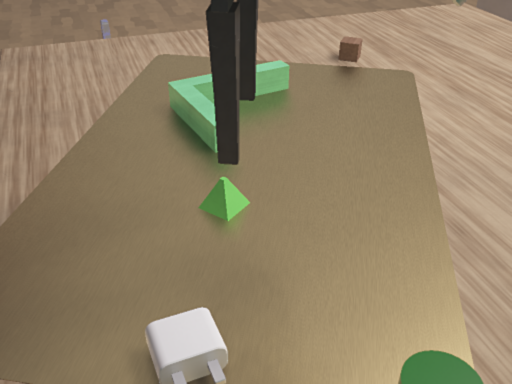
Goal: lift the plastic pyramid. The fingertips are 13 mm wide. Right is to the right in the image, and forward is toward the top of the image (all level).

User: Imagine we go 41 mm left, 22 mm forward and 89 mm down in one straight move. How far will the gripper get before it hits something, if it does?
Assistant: All the way
